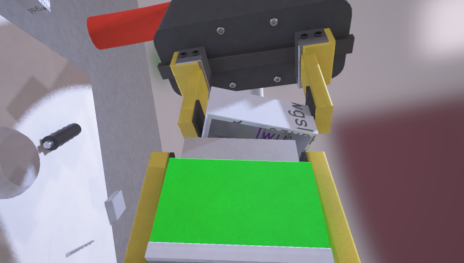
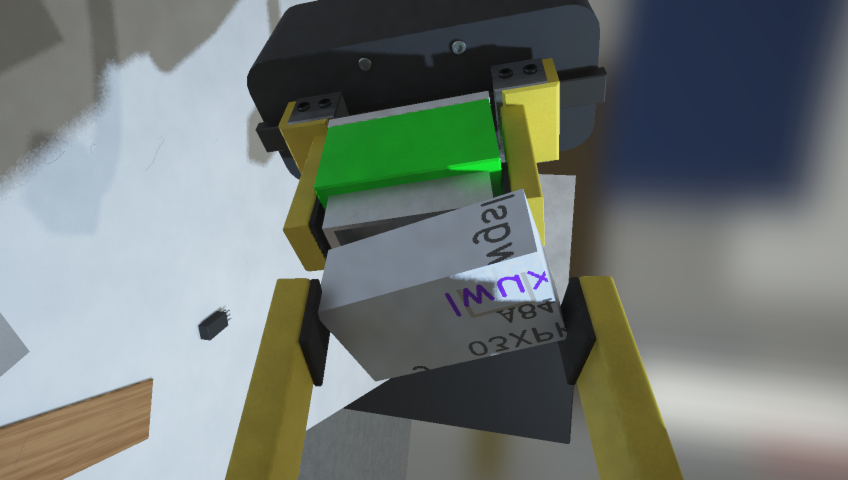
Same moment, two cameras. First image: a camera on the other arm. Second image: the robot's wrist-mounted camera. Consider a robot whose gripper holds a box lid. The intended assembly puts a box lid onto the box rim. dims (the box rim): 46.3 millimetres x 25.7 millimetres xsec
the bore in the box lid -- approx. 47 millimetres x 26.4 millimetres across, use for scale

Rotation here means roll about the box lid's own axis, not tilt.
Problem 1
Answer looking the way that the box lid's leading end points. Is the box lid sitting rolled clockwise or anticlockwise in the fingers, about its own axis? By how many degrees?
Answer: 23 degrees anticlockwise
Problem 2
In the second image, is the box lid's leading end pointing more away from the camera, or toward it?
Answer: away
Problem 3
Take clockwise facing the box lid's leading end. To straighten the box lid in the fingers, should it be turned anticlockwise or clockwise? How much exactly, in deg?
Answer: 23 degrees anticlockwise
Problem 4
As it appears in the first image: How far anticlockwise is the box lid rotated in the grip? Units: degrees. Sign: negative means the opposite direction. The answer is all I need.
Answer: -23
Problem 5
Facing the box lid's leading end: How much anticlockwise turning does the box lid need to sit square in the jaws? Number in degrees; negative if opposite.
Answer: 23
